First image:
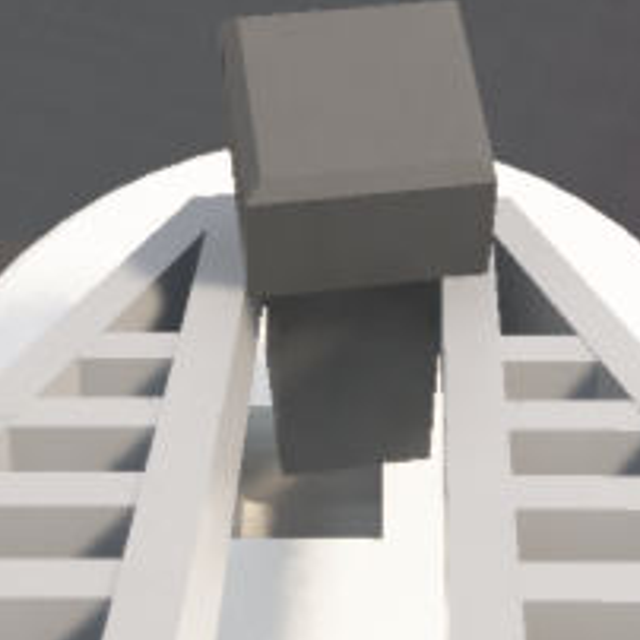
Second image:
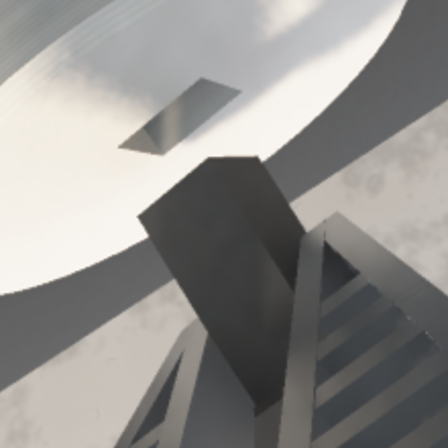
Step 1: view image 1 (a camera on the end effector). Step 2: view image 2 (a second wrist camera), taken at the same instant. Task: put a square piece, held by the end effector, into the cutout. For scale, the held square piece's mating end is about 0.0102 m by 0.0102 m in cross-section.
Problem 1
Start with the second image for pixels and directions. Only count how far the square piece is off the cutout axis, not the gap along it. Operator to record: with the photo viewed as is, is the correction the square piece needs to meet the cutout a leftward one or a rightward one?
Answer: Rightward

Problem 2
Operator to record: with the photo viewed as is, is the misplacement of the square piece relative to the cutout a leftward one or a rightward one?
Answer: Leftward

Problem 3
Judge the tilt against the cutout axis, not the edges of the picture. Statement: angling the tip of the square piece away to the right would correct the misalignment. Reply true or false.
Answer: false

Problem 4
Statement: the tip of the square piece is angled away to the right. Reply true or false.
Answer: true

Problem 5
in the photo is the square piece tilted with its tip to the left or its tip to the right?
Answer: right

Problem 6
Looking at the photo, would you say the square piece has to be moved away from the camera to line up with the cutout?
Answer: No
